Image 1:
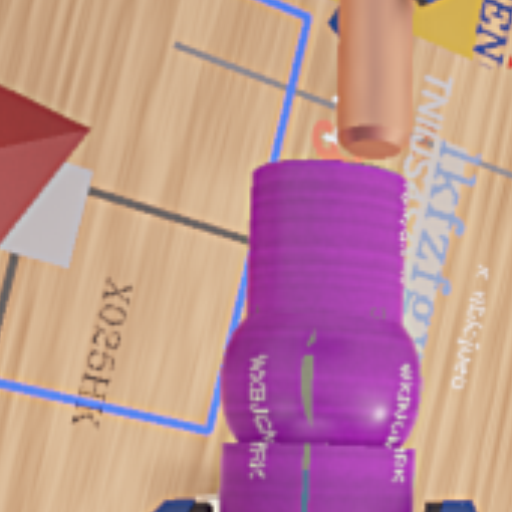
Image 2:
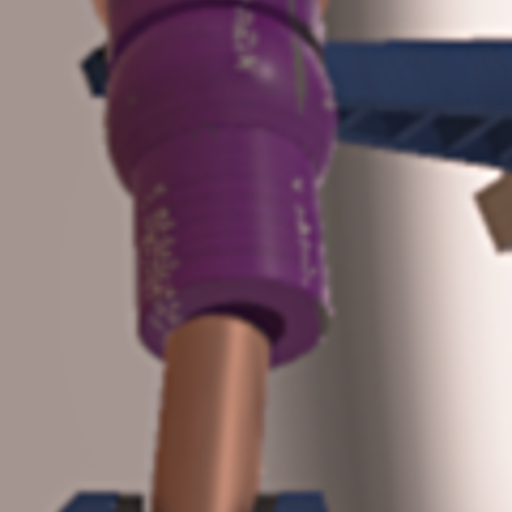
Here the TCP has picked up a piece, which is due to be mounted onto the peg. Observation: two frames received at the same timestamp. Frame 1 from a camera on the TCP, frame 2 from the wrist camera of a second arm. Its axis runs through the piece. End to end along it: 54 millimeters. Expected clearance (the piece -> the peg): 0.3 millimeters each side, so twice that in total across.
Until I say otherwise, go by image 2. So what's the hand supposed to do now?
Swing the piece's tail end 7° right and 3° to the far side, pivoting on its leading end. Shift the piece 1.3 mm left and 6.1 mm to the near side. Then guide it straight on.
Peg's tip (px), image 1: (373, 149)
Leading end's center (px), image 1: (330, 176)
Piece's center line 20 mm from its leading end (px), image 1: (323, 357)
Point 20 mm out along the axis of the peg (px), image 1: (370, 320)
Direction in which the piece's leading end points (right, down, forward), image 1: [0.03, -1.00, 0.06]
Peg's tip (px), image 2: (218, 335)
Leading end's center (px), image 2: (234, 329)
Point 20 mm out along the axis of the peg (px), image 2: (234, 152)
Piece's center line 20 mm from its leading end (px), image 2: (222, 148)
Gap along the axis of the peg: 4.9 mm
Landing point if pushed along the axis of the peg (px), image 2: (230, 375)
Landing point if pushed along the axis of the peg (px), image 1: (331, 134)

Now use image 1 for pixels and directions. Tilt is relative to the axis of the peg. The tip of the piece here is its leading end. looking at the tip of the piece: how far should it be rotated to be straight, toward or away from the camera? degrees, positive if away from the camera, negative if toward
+7°
